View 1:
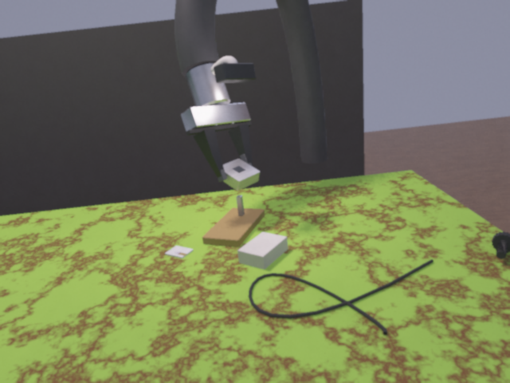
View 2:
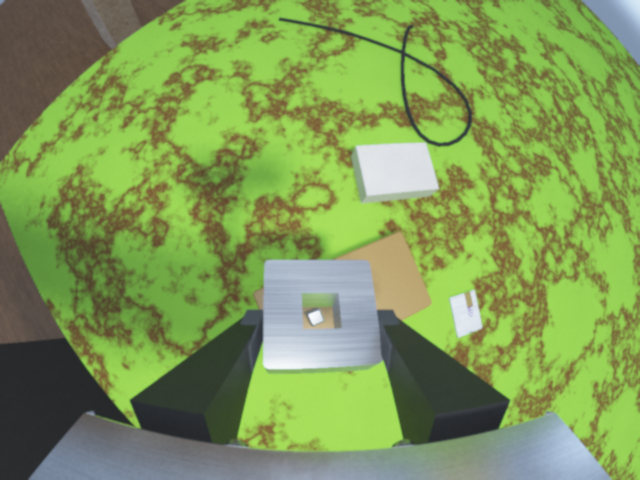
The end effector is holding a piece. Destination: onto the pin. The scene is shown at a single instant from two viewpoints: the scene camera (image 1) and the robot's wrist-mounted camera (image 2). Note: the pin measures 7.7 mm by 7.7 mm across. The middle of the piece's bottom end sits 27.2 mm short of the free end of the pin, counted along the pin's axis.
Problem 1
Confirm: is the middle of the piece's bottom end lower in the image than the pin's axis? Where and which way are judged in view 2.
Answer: yes
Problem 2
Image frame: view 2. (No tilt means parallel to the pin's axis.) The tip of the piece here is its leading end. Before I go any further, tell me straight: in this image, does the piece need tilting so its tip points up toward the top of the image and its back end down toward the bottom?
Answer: Yes
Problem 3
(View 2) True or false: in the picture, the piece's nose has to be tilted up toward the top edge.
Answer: True
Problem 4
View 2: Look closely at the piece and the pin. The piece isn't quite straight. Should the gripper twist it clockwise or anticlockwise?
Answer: anticlockwise
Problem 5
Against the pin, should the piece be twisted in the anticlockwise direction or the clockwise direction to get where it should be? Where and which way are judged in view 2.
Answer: anticlockwise
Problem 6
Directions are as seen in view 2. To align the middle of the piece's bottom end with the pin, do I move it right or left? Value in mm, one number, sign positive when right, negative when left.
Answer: +2.0
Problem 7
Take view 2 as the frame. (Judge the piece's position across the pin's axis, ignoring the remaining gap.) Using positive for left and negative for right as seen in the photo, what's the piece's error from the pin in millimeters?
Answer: +2.0 mm
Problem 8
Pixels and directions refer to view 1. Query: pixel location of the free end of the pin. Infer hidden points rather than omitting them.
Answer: (239, 195)
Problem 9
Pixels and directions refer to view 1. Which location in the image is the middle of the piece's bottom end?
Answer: (237, 178)
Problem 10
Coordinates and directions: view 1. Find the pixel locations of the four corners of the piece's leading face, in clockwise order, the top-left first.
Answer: (216, 176), (237, 167), (258, 180), (237, 191)
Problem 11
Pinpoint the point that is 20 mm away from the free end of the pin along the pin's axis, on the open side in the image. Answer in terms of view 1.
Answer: (237, 183)
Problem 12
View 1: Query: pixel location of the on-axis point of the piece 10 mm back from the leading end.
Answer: (238, 173)
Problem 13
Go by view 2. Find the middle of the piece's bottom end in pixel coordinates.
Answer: (316, 322)
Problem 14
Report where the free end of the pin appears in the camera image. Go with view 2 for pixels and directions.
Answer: (315, 317)
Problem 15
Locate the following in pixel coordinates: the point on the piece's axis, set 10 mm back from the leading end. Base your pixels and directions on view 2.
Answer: (319, 316)
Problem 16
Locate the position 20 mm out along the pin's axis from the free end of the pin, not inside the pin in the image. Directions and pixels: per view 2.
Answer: (319, 319)
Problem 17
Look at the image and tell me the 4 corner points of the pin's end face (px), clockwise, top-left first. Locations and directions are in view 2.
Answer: (308, 314), (318, 310), (323, 320), (313, 324)
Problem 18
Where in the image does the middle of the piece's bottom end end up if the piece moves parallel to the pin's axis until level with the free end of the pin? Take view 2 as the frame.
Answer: (312, 319)
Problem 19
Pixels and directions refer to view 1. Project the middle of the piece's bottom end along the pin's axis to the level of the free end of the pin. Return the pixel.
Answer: (239, 195)
